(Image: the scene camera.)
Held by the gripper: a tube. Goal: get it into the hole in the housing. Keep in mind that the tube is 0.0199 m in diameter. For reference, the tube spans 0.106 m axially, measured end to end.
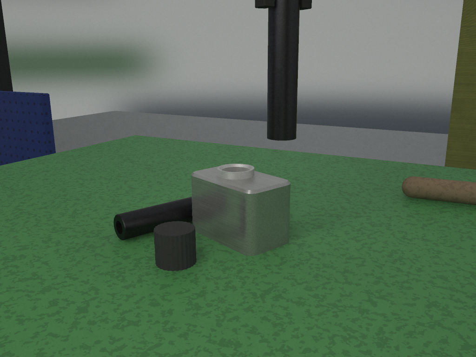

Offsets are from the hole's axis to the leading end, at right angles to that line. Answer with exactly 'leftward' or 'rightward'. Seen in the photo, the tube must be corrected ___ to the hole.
leftward
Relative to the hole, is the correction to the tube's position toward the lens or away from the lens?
Away from the lens
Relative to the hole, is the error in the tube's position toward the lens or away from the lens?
Toward the lens
